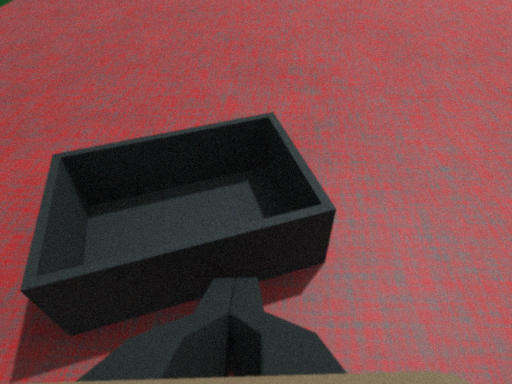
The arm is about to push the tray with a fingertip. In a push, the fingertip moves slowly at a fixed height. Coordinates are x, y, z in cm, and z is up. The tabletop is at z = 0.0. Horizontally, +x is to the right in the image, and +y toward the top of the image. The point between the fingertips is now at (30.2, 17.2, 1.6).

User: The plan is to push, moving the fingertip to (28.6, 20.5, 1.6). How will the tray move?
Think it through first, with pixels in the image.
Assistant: The push goes from (236, 301) to (203, 232).
In the image, it goes mostly up.
The center of mass is at (188, 214). Projected to the push's height, it's at (187, 210).
The push's line passes through the center of mass.
Pushing up, through the center of mass, slides it with almost no turn.
Answer: It slides along with almost no turn.
